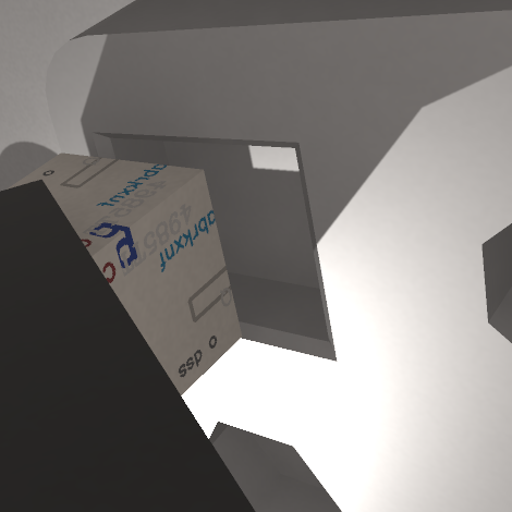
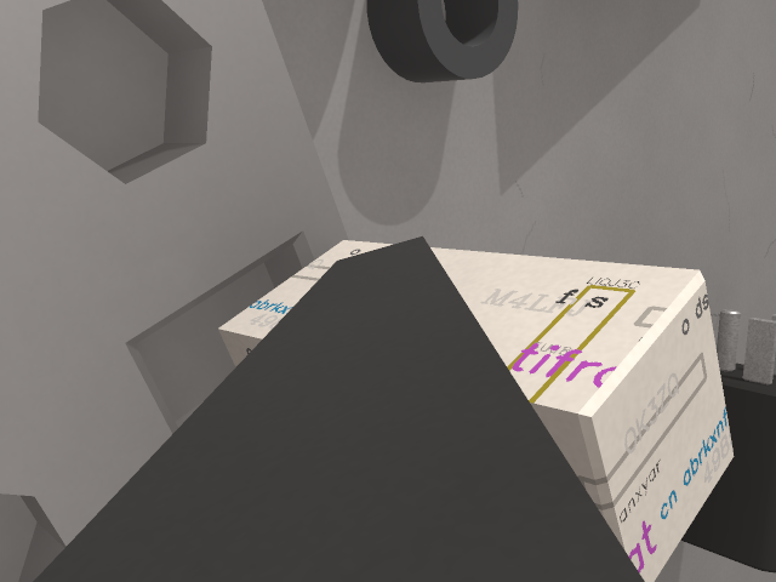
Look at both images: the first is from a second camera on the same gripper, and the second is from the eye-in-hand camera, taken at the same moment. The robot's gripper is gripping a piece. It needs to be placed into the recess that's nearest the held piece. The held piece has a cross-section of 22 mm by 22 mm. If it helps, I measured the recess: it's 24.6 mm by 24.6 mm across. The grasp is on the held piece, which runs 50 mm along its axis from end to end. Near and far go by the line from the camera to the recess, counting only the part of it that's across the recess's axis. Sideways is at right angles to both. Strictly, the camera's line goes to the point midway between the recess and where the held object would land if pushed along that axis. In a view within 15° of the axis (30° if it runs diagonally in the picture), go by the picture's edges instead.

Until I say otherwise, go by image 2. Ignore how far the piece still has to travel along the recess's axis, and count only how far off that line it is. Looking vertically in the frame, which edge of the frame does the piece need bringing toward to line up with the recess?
The bottom edge

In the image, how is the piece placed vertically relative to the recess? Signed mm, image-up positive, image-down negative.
+4.6 mm

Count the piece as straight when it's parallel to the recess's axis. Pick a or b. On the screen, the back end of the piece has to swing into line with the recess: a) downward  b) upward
a

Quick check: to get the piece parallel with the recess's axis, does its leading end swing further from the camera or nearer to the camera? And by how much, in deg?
Further, 2 degrees

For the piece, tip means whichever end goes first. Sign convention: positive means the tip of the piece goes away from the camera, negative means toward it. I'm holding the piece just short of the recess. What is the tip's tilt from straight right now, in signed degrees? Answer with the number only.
-2

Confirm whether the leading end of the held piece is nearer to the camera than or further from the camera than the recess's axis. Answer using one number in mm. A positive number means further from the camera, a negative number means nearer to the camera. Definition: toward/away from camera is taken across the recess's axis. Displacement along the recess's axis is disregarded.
4.9

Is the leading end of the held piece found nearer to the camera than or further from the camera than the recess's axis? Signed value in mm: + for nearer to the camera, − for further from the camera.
-4.9
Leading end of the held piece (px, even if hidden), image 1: (151, 238)
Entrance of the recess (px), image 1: (209, 242)
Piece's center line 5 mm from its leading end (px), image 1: (125, 259)
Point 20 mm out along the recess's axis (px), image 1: (105, 339)
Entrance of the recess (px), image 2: (261, 373)
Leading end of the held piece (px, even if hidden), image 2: (310, 352)
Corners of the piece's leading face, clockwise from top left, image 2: (221, 329), (338, 246), (384, 372), (282, 462)
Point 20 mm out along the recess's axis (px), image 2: (361, 410)
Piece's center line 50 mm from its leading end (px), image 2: (670, 439)
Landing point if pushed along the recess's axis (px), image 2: (301, 350)
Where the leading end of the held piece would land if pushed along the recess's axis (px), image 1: (161, 230)

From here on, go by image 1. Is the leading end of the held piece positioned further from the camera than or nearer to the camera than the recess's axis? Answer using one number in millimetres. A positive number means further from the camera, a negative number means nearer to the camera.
4.7

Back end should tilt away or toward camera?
toward
